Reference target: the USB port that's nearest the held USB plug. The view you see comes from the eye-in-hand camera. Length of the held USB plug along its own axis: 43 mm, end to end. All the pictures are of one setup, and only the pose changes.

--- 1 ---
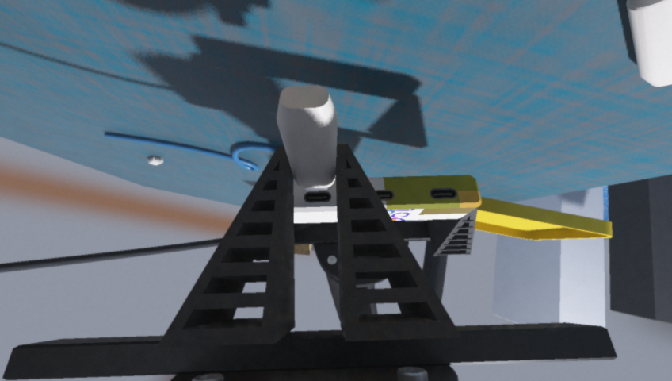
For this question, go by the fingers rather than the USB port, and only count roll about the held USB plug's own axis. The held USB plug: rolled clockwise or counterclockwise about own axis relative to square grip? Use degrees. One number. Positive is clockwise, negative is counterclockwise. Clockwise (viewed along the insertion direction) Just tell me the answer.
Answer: 0.0
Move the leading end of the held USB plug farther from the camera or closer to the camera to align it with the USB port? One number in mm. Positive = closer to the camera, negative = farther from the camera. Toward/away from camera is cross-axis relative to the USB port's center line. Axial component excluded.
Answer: 0
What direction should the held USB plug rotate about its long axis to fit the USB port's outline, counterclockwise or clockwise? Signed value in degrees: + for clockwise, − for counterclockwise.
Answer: 0.0
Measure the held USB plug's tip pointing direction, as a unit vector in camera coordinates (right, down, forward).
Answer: [0.00, 0.38, 0.93]

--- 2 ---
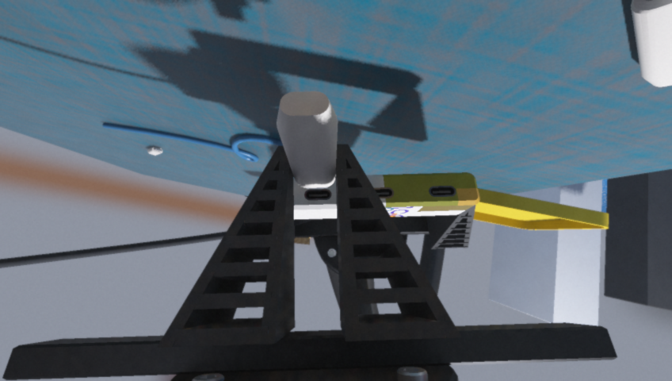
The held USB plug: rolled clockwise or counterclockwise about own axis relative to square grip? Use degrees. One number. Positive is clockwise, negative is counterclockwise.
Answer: 0.0
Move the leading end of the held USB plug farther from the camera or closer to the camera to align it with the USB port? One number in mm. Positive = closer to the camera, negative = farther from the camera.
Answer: 0
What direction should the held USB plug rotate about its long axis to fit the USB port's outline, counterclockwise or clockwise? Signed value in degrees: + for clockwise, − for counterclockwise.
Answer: 0.0
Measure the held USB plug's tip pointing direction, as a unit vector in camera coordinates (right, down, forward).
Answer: [0.00, 0.33, 0.94]

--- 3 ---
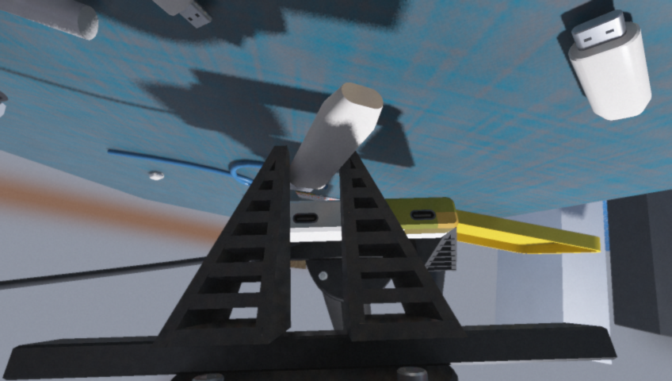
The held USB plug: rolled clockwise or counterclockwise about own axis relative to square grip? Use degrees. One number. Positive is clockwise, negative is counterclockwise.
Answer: -0.1
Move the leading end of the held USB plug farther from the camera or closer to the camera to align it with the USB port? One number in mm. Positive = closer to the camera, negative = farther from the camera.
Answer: +3
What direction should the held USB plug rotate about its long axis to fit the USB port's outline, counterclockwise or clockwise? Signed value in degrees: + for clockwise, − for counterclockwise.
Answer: 0.0
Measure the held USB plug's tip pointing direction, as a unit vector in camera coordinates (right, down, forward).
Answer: [-0.37, 0.40, 0.84]
